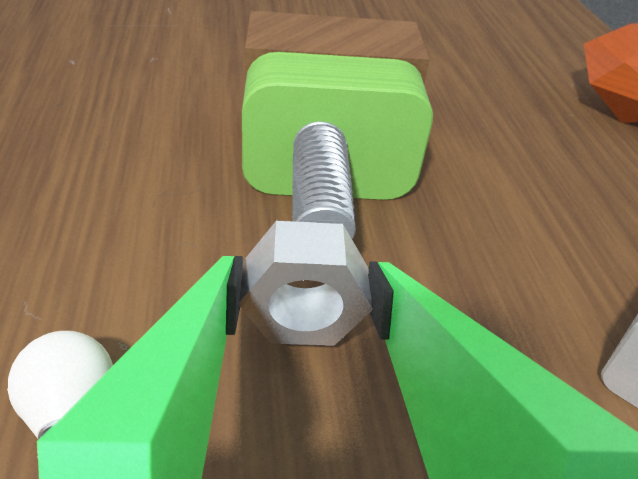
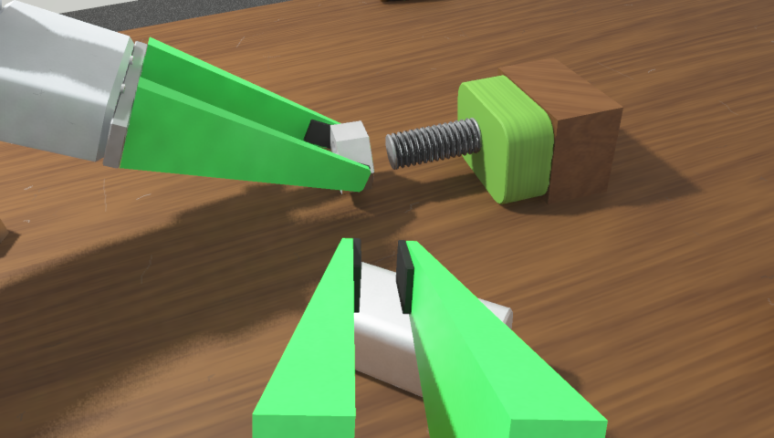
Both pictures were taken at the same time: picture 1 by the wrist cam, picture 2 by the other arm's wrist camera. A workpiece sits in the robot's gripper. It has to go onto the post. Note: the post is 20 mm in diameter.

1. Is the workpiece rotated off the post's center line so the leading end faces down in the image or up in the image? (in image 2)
Down
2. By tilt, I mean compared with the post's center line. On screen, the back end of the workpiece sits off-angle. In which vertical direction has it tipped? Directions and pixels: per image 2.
Up
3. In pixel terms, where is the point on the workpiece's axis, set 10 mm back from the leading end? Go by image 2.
[348, 157]
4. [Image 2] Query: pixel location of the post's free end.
[389, 152]
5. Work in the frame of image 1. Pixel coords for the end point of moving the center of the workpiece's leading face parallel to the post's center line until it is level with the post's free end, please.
[305, 237]
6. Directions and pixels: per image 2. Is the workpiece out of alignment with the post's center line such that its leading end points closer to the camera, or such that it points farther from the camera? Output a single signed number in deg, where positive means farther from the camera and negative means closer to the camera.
1
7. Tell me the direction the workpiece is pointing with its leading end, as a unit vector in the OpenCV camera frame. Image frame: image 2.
[0.97, -0.17, 0.17]
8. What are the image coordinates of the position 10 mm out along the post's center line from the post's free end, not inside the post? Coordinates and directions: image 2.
[371, 155]
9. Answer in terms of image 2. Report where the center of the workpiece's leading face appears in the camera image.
[366, 155]
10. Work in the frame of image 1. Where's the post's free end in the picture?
[324, 232]
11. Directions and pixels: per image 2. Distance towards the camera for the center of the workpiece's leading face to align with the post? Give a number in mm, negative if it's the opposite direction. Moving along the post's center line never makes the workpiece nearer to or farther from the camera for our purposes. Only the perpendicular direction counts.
6.0
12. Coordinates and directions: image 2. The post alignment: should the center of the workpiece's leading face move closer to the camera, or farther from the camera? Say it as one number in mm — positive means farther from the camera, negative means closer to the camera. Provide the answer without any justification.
-6.0
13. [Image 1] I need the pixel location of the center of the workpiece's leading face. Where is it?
[305, 263]
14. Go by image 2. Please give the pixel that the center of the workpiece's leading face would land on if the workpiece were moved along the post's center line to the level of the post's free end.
[387, 150]
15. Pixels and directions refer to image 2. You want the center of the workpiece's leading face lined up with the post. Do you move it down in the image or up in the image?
Down
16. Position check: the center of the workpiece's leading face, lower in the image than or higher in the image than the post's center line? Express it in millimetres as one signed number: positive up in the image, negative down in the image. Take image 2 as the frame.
1.0
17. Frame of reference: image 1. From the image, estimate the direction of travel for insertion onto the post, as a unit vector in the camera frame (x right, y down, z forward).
[-0.02, -0.68, 0.73]
